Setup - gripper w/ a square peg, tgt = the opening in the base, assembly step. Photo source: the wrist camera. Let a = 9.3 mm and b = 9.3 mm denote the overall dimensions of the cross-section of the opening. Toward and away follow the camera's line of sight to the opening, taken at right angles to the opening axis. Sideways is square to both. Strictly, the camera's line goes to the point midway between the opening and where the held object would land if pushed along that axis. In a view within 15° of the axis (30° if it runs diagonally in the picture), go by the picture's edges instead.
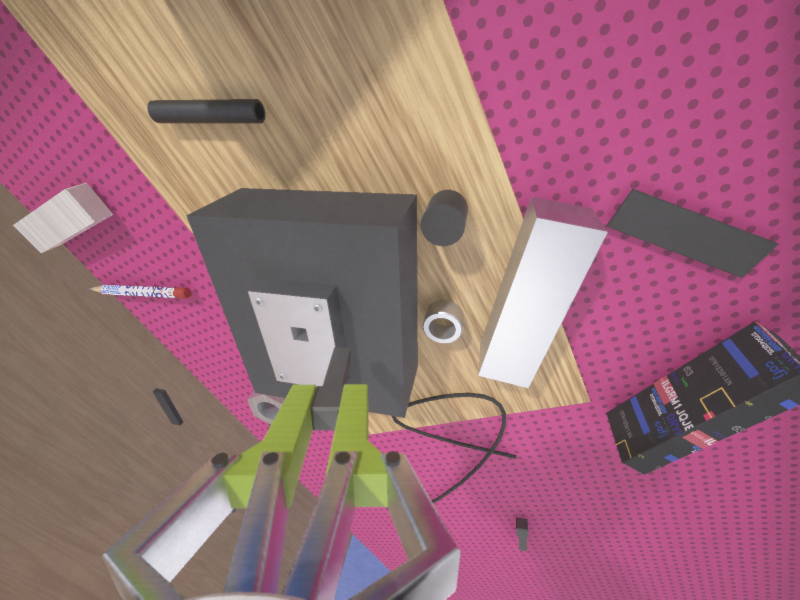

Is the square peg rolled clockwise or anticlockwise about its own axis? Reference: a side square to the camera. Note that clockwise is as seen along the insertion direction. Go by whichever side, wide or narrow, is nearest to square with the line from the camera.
Anticlockwise

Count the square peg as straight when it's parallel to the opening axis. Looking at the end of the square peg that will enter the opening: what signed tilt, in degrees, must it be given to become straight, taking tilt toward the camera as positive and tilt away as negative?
17.6°

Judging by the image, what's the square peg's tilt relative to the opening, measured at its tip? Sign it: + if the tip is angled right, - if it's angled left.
-5.7°

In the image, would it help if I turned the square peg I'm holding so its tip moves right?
Yes

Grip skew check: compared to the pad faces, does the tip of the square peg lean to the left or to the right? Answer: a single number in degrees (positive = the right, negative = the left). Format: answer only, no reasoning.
0.0

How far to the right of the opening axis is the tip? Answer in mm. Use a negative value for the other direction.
25
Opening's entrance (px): (299, 334)
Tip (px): (342, 354)
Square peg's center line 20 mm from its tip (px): (336, 376)
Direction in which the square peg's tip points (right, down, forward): [-0.02, -0.38, 0.93]
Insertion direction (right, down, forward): [0.22, -0.55, 0.81]
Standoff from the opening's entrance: 8 mm
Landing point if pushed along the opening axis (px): (347, 344)
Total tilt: 18.4°
